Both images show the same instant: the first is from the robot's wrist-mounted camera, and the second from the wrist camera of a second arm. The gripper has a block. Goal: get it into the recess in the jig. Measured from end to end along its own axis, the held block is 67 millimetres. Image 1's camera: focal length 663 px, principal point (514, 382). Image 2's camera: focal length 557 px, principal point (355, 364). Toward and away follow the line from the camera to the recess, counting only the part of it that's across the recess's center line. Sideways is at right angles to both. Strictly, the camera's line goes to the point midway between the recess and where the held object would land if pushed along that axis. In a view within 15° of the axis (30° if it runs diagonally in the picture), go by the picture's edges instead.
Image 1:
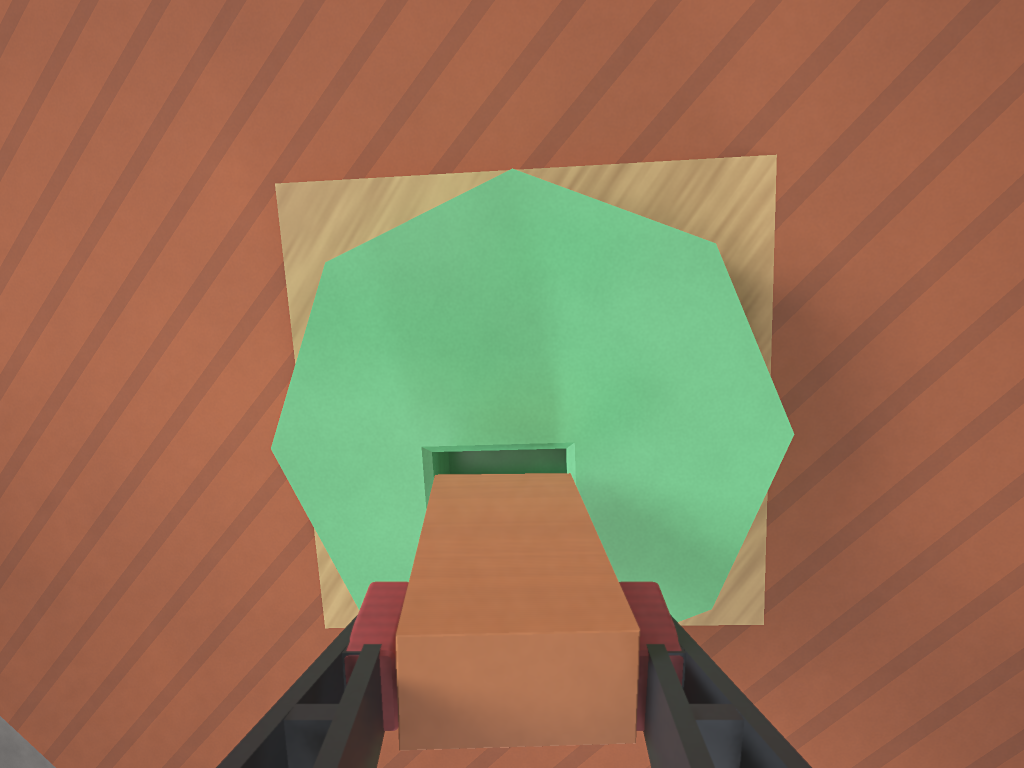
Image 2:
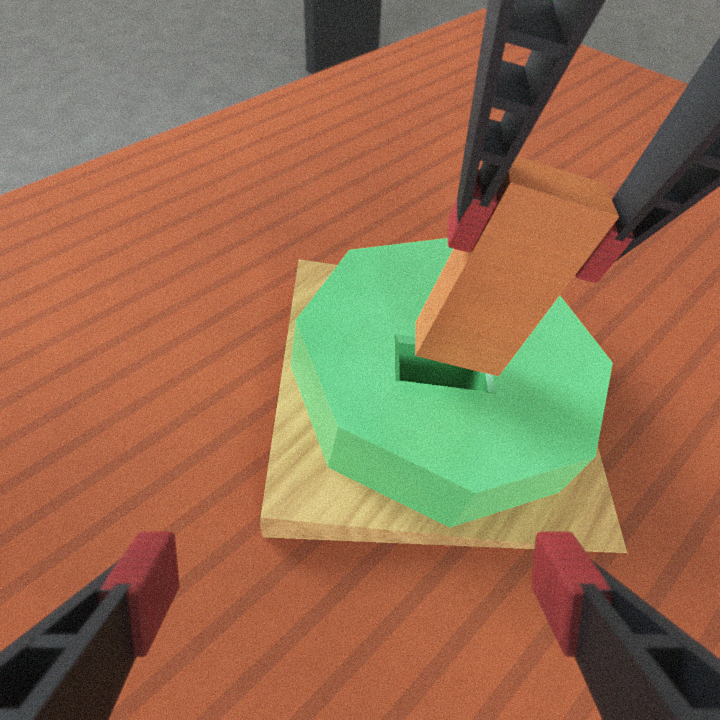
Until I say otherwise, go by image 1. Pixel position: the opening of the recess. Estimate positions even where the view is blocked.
(499, 488)

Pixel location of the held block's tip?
(503, 507)

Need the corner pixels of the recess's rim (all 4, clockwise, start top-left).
(430, 454), (566, 450), (568, 522), (435, 524)

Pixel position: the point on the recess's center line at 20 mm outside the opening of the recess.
(491, 522)

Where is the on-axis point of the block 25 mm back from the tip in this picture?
(507, 553)

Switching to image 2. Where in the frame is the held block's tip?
(456, 349)

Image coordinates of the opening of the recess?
(444, 363)

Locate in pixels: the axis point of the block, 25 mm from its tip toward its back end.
(488, 298)

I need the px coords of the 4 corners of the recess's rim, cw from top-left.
(400, 339), (484, 350), (489, 388), (400, 377)

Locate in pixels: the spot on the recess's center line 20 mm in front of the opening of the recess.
(461, 326)

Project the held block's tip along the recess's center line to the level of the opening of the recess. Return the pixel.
(448, 366)

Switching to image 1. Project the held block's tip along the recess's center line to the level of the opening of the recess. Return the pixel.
(506, 492)

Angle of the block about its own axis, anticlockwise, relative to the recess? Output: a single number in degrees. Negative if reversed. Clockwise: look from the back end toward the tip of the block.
-3

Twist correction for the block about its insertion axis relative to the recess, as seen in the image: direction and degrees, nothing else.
counterclockwise 3°

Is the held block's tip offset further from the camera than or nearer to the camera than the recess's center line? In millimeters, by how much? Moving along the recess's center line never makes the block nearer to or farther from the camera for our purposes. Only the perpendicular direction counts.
further, 0.6 mm

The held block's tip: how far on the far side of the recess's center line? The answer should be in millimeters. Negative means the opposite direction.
0.6

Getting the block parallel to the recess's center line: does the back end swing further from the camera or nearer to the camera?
further

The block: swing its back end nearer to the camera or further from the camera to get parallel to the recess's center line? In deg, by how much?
further, 3°

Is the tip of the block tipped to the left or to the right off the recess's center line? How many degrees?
left, 6°

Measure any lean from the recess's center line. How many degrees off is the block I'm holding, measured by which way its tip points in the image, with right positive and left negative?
-6°

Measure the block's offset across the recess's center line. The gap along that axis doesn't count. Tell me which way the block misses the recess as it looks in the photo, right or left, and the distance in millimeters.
Right, 1.7 millimeters

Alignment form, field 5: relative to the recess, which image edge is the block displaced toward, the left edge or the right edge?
Right edge
